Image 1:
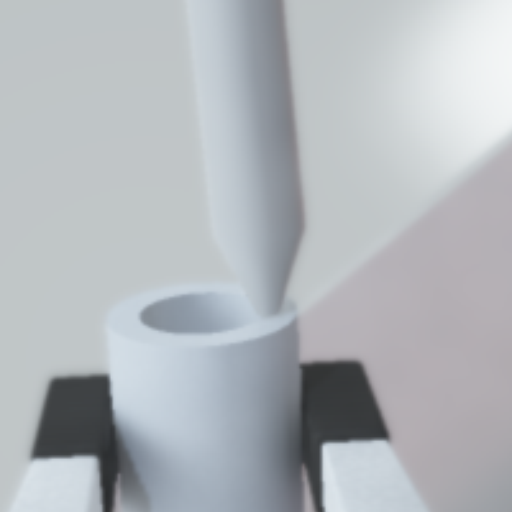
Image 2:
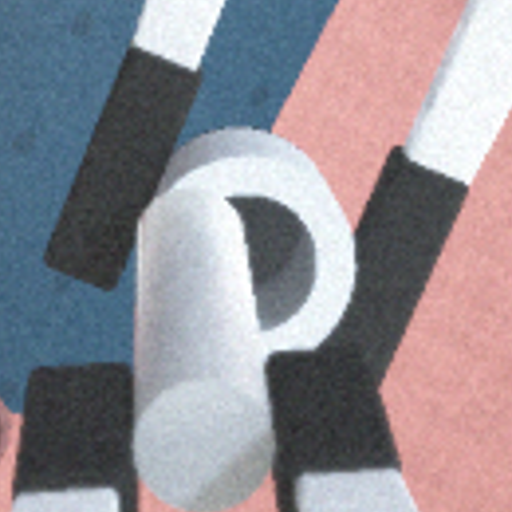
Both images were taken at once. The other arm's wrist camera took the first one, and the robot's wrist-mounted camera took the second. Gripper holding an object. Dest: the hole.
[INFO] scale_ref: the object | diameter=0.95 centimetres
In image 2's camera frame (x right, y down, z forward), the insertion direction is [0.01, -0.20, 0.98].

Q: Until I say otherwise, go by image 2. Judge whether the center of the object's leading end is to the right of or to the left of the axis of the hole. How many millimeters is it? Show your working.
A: Tip at [188, 215], hole at [247, 264]
Gap along the axis ≈ 0.3 mm
Pushed straight in, it lands at [188, 215]
Its miss has a component of 59.4 px to the left
Scale that way ≈ 10.92 px/mm
Offset = 59.4 / 10.92 = 5.4 mm
Answer: Left, 5.4 mm
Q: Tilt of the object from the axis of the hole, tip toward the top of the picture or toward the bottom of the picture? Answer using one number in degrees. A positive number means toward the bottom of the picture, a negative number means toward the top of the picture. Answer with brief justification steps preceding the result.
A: Tip at [188, 215]
50 mm back along its center line: [200, 390]
If it were straight, that would be at [193, 304]
The difference has a component of 86.5 px toward the bottom of the picture
At about 13.87 px/mm, that's 86.5 / 13.87 = 6.2 mm
Its back end leans asin(6.2 / 50) = 7° that way, so its tip points toward the top of the picture
Answer: -7
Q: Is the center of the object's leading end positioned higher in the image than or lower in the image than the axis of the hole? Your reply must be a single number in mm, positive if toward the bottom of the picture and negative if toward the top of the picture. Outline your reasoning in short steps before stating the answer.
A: Tip at [188, 215], hole at [247, 264]
Gap along the axis ≈ 0.3 mm
Pushed straight in, it lands at [188, 215]
Its miss has a component of 49.6 px toward the top of the picture
Scale that way ≈ 10.84 px/mm
Offset = 49.6 / 10.84 = 4.6 mm
Answer: -4.6
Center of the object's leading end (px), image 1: [268, 312]
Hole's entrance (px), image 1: [201, 312]
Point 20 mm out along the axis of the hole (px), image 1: [190, 121]
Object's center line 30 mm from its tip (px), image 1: [236, 13]
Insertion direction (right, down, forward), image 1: [0.07, 0.93, 0.36]
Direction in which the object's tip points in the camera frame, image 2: [0.00, -0.32, 0.95]
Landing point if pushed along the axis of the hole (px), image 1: [268, 315]
